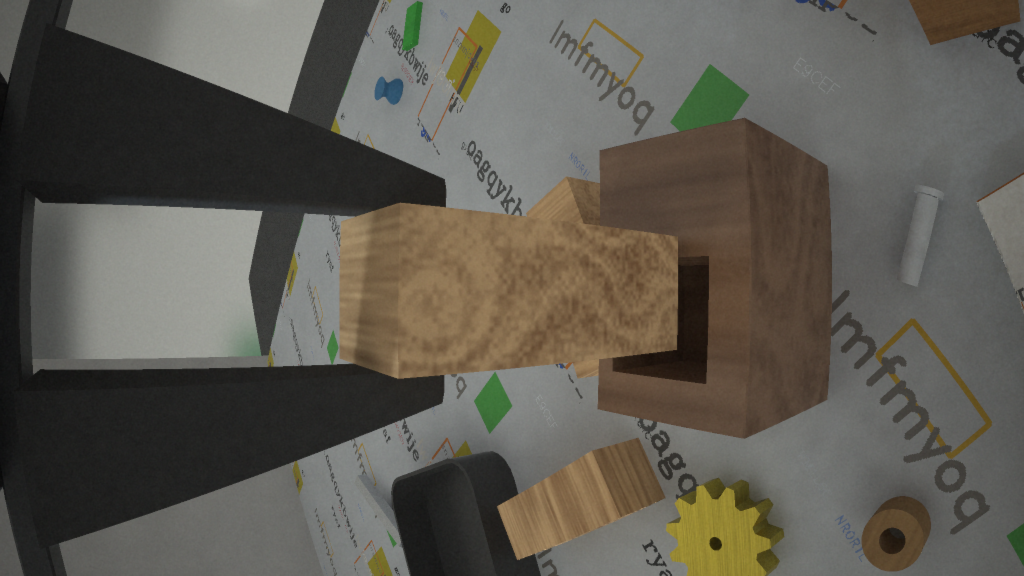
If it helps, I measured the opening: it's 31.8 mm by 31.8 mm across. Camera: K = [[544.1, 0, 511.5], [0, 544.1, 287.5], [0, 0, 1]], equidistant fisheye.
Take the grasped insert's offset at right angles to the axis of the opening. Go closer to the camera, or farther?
Closer.
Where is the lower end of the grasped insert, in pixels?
(634, 292)
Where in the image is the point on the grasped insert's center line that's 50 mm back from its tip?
(480, 291)
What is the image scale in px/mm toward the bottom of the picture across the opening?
3.8
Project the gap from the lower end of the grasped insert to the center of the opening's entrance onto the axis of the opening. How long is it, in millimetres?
2.4 mm
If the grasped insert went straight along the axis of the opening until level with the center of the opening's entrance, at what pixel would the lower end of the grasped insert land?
(640, 292)
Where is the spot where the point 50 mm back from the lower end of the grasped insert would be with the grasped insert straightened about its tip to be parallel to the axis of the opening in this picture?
(480, 291)
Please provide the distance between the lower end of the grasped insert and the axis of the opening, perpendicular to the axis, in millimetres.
9.1 mm
